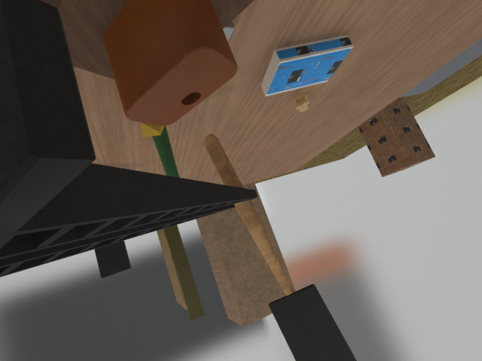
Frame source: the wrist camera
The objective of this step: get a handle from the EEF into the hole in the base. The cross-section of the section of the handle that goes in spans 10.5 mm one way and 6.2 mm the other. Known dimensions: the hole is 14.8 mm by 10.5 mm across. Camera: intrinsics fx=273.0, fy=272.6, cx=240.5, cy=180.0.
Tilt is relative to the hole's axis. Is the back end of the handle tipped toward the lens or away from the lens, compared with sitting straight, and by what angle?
Toward the lens, 7°

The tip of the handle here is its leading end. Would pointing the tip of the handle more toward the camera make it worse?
No

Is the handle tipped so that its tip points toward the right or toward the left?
Its tip points toward the left.

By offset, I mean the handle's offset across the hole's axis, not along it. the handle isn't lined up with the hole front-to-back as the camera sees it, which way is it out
back, away from the camera

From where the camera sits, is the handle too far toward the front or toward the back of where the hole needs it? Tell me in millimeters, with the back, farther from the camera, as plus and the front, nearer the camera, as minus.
+3 mm

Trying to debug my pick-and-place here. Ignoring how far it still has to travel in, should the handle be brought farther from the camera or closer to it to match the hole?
Closer

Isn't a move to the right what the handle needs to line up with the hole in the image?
No

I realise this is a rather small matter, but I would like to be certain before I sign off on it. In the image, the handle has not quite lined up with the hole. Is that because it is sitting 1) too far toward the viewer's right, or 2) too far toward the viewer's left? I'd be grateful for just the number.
1

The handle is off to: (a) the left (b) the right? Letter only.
b
